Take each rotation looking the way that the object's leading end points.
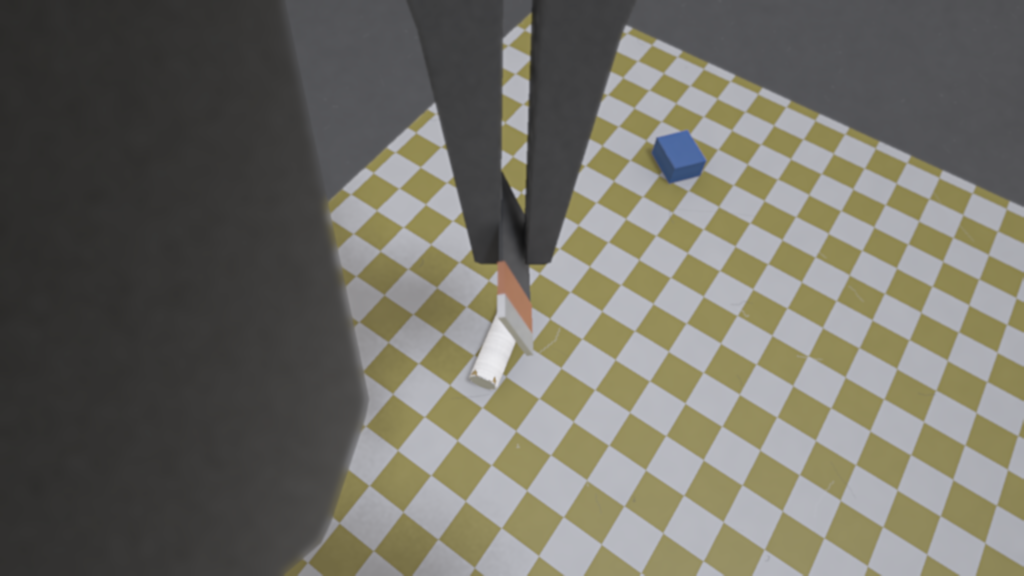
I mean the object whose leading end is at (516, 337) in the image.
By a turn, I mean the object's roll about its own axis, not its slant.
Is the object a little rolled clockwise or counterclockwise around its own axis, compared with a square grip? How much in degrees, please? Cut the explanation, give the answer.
clockwise, 18.5°
